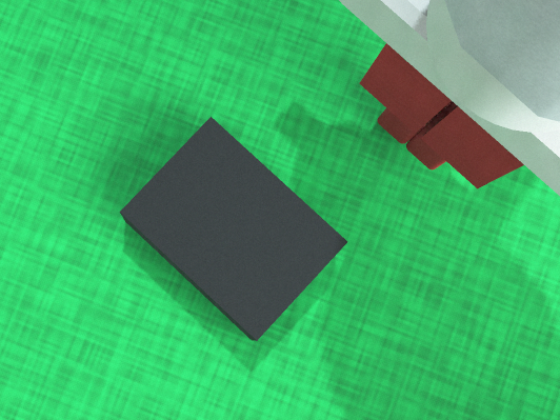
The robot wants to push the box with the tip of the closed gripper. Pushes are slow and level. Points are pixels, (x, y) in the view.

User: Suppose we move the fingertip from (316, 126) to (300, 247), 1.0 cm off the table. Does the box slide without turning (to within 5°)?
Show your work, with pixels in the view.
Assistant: In the view, it goes mostly down.
The center of mass is at (231, 231).
The push's line passes right of the center of mass.
Pushing down, right of the center of mass, turns it clockwise.
Answer: No
